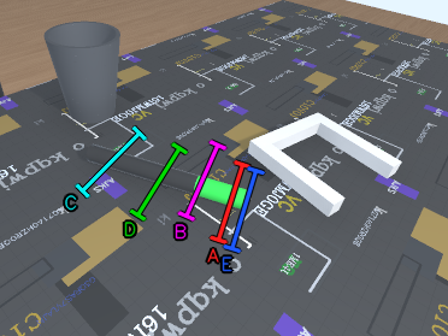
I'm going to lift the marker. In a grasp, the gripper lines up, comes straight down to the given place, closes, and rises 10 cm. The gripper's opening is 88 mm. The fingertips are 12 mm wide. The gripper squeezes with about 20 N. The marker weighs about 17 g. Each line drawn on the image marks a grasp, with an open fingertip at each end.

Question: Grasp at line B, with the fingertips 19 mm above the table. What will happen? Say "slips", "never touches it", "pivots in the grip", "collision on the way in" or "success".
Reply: never touches it
